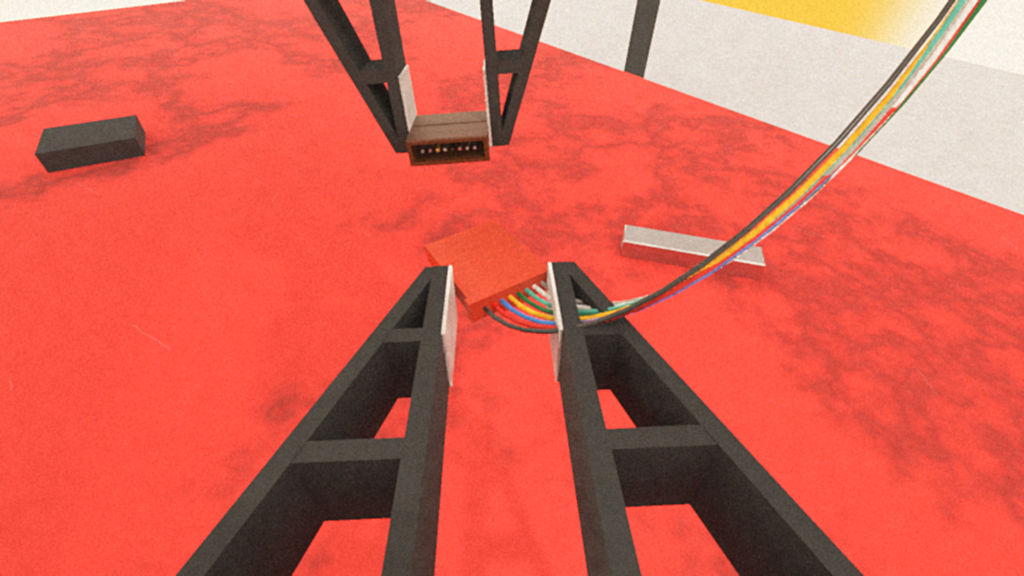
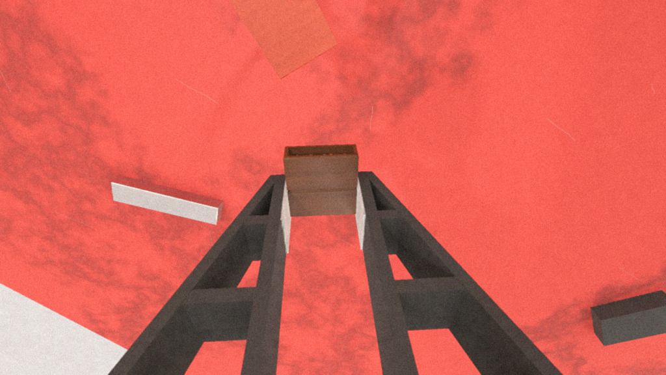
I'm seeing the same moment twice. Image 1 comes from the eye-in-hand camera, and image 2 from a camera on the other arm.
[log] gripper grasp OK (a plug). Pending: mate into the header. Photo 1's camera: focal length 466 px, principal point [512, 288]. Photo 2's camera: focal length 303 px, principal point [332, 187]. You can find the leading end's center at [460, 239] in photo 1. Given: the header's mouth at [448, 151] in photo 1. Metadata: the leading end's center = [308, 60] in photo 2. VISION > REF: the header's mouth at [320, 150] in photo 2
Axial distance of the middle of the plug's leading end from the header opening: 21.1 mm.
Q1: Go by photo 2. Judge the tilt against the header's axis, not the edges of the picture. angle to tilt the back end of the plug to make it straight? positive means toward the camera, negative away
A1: +3°
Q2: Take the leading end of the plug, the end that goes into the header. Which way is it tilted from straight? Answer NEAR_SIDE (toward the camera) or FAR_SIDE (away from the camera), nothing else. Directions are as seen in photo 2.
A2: NEAR_SIDE
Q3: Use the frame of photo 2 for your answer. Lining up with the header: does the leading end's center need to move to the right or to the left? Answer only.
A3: right
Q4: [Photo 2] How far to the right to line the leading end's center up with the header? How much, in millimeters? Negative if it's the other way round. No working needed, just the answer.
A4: +2.3
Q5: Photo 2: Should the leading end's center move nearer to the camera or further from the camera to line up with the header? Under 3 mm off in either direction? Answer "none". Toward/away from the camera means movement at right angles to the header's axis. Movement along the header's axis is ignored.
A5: nearer
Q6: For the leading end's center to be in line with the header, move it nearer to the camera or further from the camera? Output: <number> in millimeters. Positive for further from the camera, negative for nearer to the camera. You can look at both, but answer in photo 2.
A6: -14.8
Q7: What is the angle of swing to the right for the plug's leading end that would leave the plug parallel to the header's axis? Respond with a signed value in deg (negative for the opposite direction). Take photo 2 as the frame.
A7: -28
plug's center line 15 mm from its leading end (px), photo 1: [489, 269]
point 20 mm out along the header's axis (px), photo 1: [442, 182]
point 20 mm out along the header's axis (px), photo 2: [318, 82]
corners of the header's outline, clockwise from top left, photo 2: [288, 147], [352, 145], [354, 153], [287, 156]
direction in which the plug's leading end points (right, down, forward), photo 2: [0.48, 0.70, 0.53]
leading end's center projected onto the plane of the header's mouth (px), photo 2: [312, 127]
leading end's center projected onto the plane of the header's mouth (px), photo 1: [464, 201]
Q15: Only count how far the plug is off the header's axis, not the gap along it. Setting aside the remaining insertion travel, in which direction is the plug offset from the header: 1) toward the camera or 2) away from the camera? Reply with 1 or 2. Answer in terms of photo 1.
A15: 2
